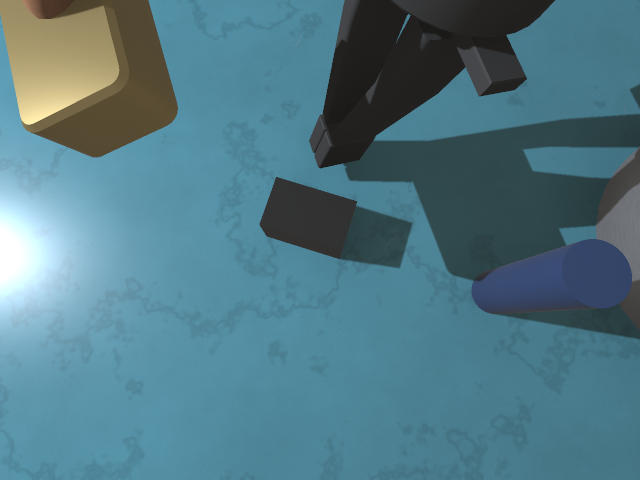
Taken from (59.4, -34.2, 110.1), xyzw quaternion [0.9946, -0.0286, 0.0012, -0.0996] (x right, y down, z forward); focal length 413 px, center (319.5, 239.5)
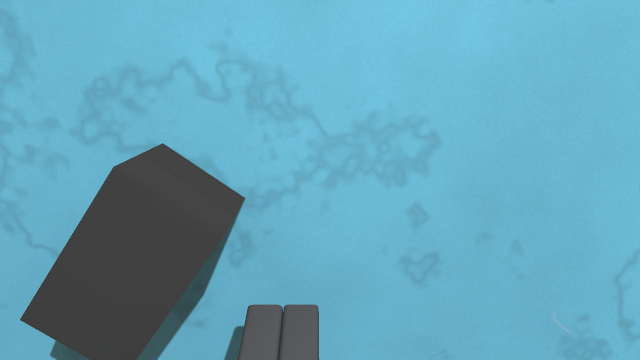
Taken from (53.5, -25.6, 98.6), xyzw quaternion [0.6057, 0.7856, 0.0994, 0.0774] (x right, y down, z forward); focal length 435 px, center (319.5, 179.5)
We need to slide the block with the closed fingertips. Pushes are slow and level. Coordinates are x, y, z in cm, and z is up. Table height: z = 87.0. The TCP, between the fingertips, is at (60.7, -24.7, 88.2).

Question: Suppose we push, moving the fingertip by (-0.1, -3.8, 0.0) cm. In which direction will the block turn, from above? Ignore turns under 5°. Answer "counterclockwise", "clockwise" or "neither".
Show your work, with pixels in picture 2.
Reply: The push goes from (285, 338) to (148, 303).
In picture 2, it goes mostly left.
The center of mass is at (144, 252). Projected to the push's height, it's at (147, 249).
The push's line passes below the center of mass.
Pushing left, below the center of mass, turns it clockwise.
Answer: clockwise
